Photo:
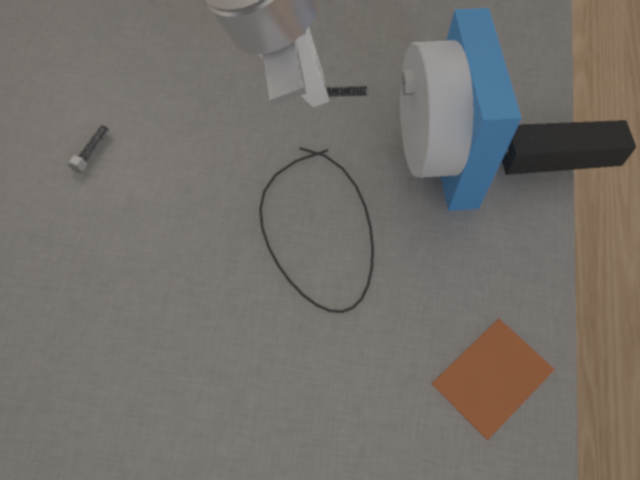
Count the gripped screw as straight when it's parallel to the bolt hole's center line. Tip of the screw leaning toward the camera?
Yes
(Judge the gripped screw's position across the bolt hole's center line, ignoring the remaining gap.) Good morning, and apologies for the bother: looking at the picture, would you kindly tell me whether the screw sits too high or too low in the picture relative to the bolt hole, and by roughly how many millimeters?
Too low, by 4 mm
